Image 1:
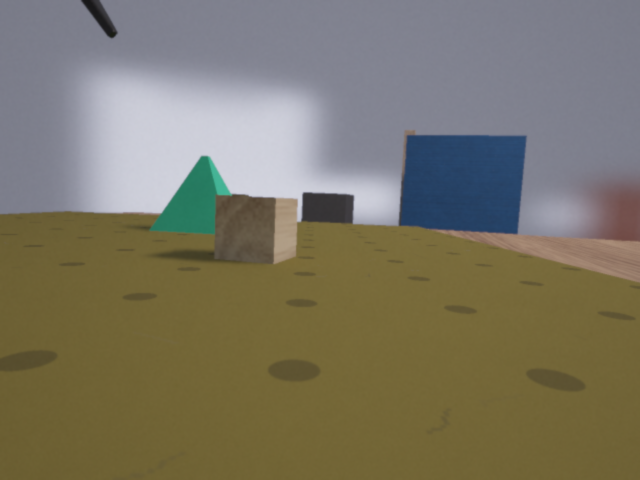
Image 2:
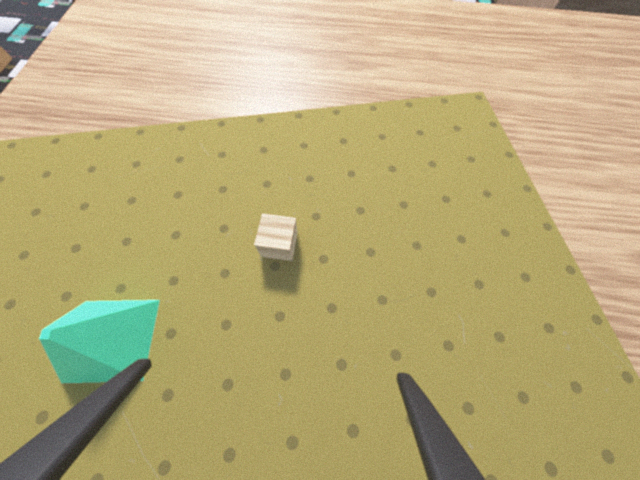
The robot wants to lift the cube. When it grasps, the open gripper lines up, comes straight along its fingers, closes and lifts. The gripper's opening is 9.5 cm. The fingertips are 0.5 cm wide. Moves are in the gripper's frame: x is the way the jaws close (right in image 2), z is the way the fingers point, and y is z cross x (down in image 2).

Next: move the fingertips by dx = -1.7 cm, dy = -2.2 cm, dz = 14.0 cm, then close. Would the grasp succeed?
Yes.

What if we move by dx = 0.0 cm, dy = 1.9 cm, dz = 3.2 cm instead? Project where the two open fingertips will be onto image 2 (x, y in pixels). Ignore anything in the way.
(193, 349) and (376, 358)

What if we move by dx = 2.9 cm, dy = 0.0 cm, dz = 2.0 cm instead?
(242, 334) and (449, 345)

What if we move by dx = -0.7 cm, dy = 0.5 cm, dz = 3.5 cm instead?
(181, 321) and (365, 331)

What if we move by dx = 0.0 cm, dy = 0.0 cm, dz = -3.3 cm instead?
(78, 450) and (426, 469)
